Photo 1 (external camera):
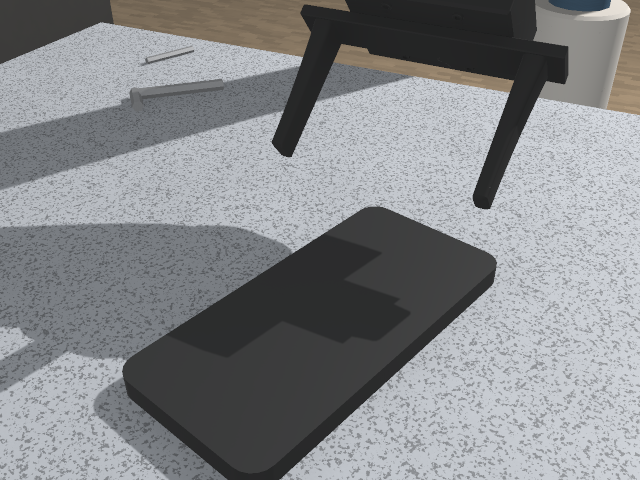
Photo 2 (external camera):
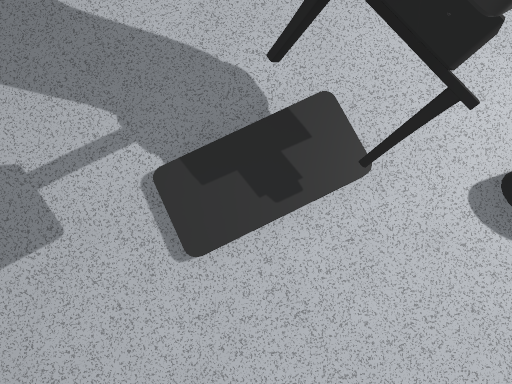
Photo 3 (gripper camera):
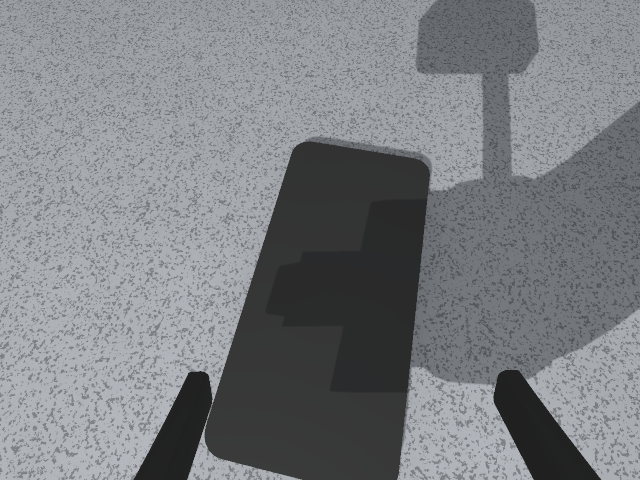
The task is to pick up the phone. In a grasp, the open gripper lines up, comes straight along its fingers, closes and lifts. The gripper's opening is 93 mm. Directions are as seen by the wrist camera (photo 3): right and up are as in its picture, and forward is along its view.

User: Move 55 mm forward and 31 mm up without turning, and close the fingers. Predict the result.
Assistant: It slips out of the fingers as they lift.

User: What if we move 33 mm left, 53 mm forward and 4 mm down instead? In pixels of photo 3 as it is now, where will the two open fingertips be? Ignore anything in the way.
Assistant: [172, 351] and [372, 350]

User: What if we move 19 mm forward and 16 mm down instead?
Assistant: [225, 410] and [471, 409]

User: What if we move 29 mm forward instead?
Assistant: [231, 359] and [462, 358]

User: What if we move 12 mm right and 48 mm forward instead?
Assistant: [267, 345] and [472, 344]

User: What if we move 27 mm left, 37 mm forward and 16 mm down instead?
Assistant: [171, 390] and [391, 389]

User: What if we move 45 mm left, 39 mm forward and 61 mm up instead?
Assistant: [133, 208] and [349, 207]
